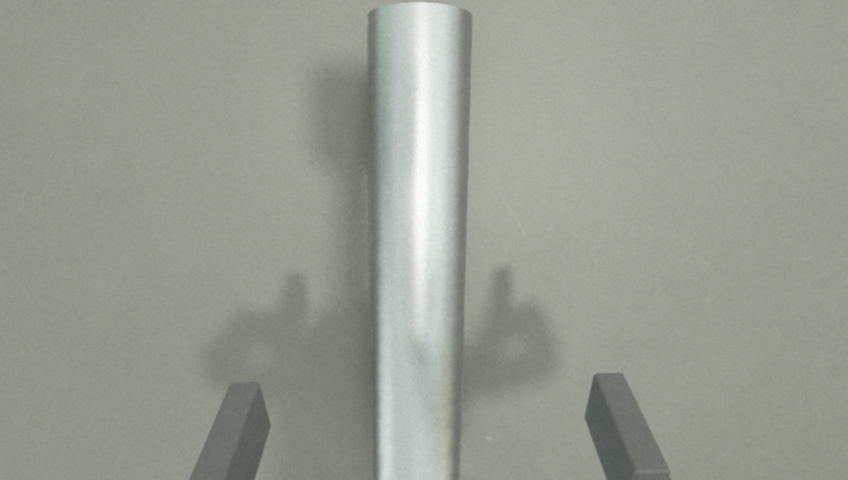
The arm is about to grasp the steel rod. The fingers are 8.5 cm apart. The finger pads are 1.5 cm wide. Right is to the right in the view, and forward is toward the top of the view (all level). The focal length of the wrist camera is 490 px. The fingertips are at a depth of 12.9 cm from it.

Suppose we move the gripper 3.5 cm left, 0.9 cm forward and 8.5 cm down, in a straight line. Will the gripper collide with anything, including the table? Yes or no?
Yes

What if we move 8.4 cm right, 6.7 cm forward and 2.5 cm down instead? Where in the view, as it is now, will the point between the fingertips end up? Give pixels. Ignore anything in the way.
[717, 140]

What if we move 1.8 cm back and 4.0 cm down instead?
[425, 388]

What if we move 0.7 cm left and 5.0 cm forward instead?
[397, 211]

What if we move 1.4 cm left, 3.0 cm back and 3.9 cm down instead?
[387, 421]

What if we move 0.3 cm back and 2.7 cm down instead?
[426, 366]

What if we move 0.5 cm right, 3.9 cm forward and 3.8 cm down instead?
[442, 230]
